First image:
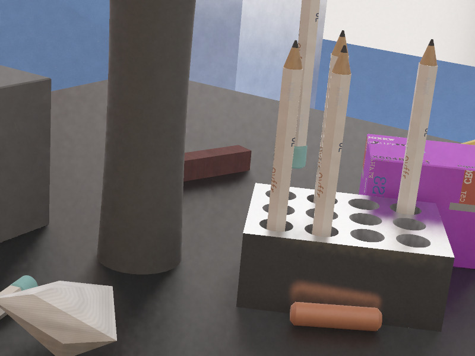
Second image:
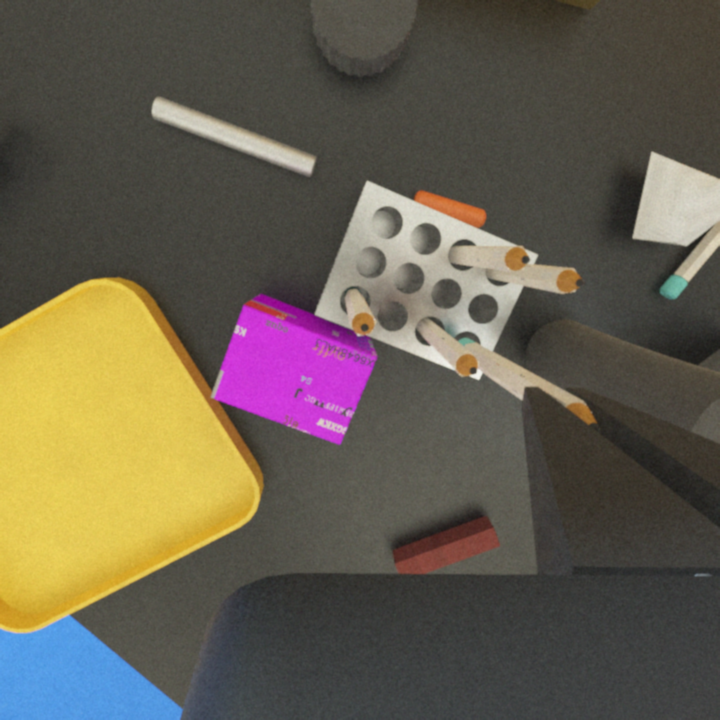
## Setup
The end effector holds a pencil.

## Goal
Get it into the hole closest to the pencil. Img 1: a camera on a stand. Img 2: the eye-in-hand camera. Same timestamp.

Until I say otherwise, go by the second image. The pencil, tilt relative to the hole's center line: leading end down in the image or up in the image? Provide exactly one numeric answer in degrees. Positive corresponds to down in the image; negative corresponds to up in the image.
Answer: +1.4
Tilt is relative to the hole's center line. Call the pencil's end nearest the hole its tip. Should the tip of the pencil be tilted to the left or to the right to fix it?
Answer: The tip should be tilted to the right.
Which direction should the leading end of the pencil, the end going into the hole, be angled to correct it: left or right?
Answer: right
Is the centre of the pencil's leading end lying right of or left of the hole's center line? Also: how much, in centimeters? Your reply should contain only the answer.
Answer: 0.5 cm left
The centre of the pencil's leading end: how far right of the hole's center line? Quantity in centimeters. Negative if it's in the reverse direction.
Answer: -0.5
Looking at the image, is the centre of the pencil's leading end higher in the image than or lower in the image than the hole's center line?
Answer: Higher
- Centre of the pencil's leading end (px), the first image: (295, 166)
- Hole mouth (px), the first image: (280, 194)
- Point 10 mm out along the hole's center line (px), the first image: (283, 173)
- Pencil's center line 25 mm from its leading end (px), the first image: (300, 111)
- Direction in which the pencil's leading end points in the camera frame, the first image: [-0.06, 0.93, 0.35]
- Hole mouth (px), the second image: (466, 346)
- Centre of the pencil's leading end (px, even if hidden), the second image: (464, 347)
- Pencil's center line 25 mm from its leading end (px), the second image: (482, 359)
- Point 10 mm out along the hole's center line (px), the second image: (471, 350)
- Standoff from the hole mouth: 1.4 cm
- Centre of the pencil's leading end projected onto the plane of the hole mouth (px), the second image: (456, 341)
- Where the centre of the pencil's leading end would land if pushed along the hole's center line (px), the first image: (292, 196)
